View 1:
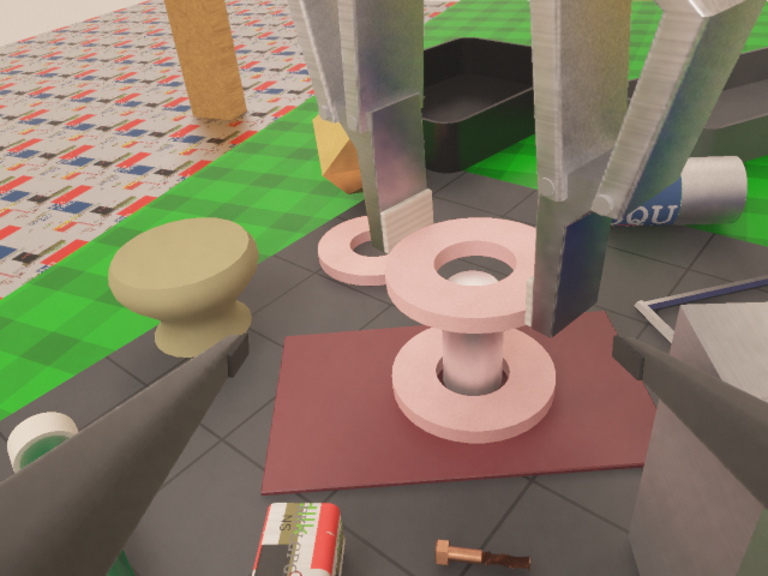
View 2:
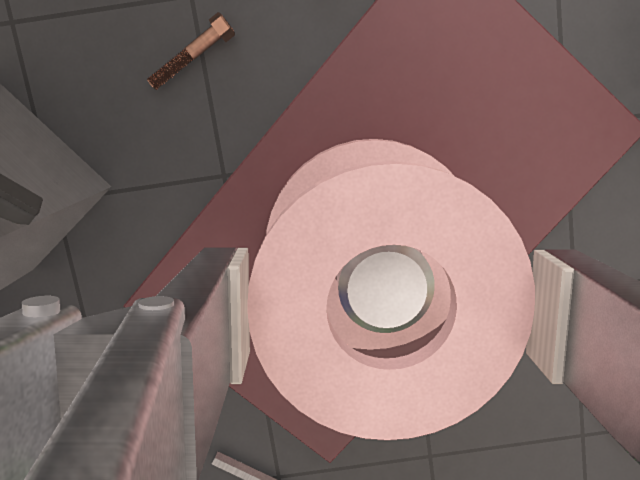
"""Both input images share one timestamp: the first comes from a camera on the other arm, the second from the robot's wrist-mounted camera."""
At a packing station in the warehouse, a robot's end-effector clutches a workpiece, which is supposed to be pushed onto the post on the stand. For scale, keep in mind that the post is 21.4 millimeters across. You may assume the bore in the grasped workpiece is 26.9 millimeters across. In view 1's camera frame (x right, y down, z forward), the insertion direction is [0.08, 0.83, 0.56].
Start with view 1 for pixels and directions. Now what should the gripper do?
It's lined up and straight, so guide it straight on.

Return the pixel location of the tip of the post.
[472, 285]

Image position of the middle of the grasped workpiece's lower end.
[475, 277]

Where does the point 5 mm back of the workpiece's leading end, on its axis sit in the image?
[474, 264]

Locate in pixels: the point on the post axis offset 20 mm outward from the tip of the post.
[472, 233]

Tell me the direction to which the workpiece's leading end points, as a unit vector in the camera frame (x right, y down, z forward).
[0.10, 0.82, 0.56]

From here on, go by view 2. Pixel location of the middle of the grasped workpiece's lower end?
[388, 299]

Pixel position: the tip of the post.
[387, 290]

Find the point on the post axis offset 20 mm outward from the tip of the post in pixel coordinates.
[398, 322]

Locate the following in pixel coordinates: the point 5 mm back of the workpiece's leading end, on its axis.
[391, 306]

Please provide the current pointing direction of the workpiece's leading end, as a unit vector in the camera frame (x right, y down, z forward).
[-0.02, -0.21, 0.98]

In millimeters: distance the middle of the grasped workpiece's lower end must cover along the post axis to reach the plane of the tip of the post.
2.4 mm

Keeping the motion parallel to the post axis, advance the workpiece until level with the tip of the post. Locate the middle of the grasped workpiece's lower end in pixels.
[387, 296]

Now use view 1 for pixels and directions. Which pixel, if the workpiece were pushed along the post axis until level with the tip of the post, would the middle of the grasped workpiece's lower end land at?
[475, 283]
